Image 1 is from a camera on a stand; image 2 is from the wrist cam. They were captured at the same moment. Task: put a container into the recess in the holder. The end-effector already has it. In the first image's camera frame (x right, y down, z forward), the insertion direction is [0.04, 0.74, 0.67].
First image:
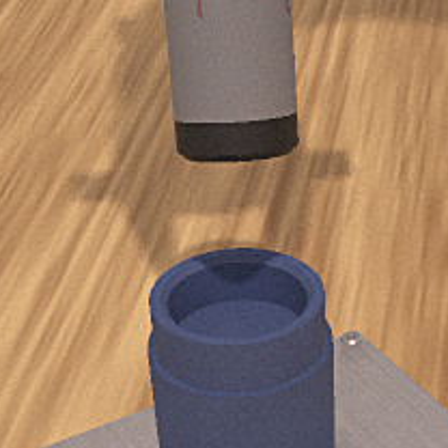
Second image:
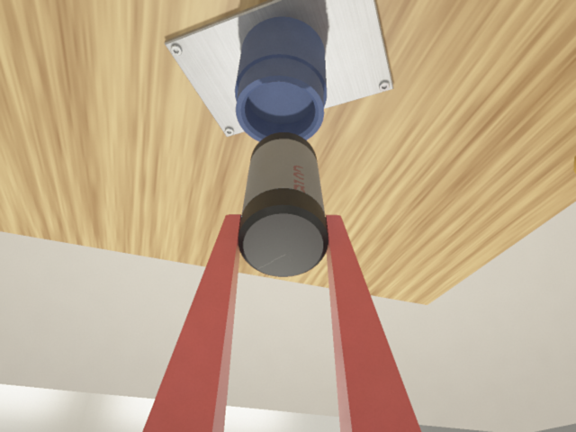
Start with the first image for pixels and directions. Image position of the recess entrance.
[236, 294]

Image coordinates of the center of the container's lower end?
[238, 154]

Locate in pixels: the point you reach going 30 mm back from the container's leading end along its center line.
[229, 28]

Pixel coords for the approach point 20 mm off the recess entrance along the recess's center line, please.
[231, 228]

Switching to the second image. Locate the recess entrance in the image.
[279, 114]

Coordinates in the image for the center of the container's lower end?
[283, 161]

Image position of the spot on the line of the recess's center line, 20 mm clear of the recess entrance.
[278, 140]

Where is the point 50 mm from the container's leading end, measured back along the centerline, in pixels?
[283, 223]

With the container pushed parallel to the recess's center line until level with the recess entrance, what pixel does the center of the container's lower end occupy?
[286, 108]

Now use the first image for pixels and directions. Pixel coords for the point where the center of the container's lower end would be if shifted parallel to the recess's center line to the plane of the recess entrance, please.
[247, 285]

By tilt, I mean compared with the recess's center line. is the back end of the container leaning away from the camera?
yes

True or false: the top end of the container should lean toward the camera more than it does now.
True

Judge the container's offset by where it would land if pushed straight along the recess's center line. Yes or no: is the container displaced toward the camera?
No

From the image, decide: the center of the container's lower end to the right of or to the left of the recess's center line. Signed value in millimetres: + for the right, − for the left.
2.9

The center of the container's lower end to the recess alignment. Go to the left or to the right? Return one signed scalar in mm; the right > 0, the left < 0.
-2.9

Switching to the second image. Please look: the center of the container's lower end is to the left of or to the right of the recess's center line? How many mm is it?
Right, 3.1 mm

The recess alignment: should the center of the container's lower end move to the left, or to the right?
Left

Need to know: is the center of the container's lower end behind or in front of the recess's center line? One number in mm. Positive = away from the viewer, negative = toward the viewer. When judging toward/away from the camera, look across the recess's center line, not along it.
-4.0

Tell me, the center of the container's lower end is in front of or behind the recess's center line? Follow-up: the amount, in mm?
In front, 4.0 mm
